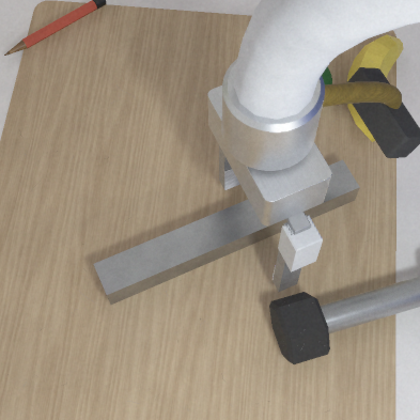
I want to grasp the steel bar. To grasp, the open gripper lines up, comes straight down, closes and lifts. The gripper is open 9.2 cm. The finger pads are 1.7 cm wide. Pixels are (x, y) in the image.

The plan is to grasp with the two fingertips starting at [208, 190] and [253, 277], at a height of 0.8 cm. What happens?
It's held firmly, and lifts cleanly.
